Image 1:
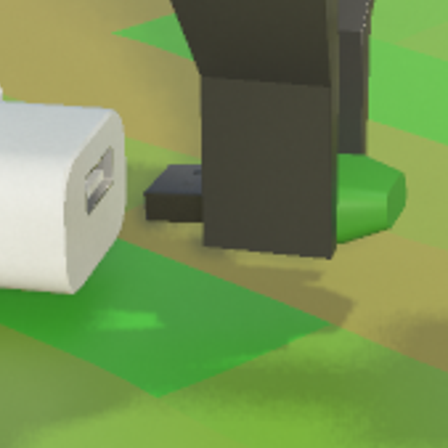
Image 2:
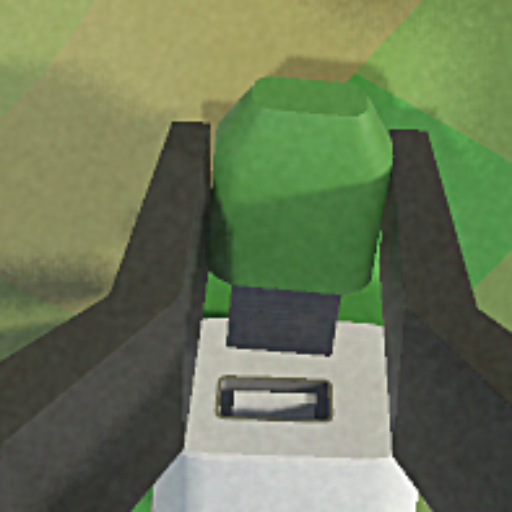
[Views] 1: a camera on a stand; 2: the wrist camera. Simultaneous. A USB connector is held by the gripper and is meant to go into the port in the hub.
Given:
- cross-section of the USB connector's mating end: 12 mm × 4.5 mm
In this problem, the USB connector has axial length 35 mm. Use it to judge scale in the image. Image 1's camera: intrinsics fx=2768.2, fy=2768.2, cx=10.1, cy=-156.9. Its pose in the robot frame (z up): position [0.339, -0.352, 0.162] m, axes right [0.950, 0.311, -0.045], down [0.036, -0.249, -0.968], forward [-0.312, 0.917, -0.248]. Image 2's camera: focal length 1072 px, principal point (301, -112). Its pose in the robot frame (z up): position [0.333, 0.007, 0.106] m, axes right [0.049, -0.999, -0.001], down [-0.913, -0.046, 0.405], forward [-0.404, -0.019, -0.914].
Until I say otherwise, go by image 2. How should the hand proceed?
Tilt the USB connector's tail end 3° left and 4° away from the camera, pivoting on its leading end. Shift the USB connector 1.0 mm towards the camera. Then guide it straight in.
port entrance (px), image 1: (99, 180)
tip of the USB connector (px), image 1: (157, 192)
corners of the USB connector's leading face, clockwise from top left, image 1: (168, 163), (171, 192), (145, 221), (142, 191)
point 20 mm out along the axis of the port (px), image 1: (234, 190)
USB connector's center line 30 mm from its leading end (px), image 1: (362, 198)
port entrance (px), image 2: (274, 398)
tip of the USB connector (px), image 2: (279, 337)
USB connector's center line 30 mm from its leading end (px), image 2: (305, 134)
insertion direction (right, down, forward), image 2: [-0.05, 0.91, 0.40]
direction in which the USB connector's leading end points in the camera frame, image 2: [-0.10, 0.88, 0.46]
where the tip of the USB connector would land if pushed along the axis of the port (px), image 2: (276, 391)
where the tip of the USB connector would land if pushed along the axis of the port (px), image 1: (99, 187)

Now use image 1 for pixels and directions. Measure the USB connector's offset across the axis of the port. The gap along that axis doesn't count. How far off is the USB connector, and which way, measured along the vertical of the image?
1.0 mm toward the bottom

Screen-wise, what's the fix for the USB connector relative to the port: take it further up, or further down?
Take it further up on the screen.
